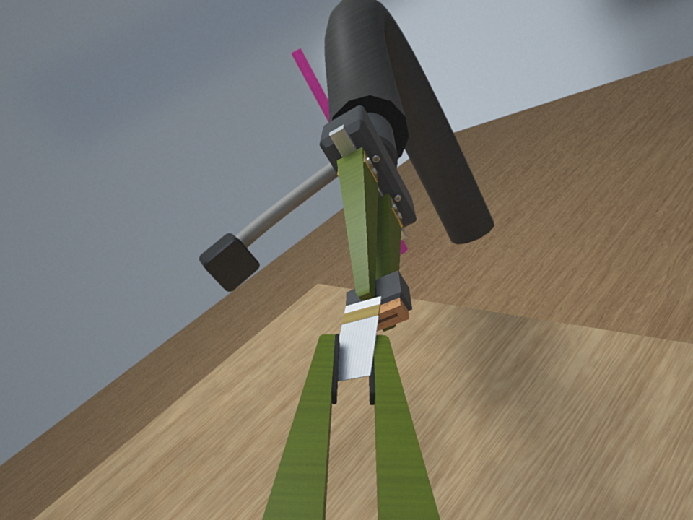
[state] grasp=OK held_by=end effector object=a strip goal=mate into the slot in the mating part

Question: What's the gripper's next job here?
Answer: Tilt the strip's tail end 8 deg right and 6 deg toward the camera, pivoting on its tip. Move the strip 0.007 m right and 0.015 m away from the camera. Then push it straight in.

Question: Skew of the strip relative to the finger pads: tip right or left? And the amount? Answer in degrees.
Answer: right, 8 deg

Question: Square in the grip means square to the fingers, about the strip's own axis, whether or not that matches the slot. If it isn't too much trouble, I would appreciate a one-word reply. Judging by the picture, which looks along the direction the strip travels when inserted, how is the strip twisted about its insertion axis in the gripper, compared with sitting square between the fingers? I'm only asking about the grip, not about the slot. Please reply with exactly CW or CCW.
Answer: CCW

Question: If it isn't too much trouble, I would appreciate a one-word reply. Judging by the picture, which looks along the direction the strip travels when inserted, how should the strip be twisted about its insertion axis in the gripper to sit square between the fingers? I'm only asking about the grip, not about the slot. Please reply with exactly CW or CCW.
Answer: CW
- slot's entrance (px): (379,322)
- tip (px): (363,301)
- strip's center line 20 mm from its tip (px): (356,340)
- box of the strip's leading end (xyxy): [345, 296, 381, 307]
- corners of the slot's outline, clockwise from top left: (360,327), (396,313), (398,316), (362,330)
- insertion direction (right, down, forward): [0.03, -0.59, 0.81]
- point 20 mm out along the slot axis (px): (381,357)
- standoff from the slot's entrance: 0.003 m
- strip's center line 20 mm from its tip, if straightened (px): (363,337)
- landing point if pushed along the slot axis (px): (363,296)
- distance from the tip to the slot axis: 0.017 m
